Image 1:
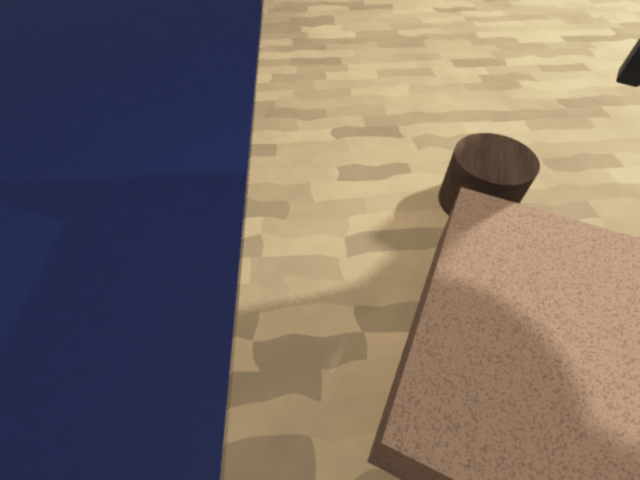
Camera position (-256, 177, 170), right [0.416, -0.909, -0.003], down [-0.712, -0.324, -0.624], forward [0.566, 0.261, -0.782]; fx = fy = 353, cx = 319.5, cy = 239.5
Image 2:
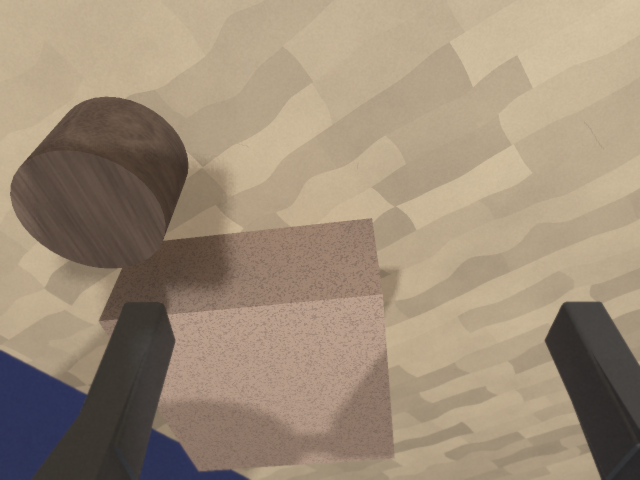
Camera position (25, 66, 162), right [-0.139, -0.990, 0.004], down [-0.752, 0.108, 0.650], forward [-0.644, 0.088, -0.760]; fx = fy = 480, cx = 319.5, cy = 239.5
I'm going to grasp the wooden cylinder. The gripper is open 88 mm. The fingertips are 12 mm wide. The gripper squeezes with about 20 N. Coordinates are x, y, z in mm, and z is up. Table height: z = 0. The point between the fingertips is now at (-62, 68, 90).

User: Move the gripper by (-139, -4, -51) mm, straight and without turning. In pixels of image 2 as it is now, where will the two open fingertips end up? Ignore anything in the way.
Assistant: (297, 420) and (474, 420)

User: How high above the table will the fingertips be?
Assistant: 39 mm

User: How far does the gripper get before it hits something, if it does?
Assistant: About 133 mm
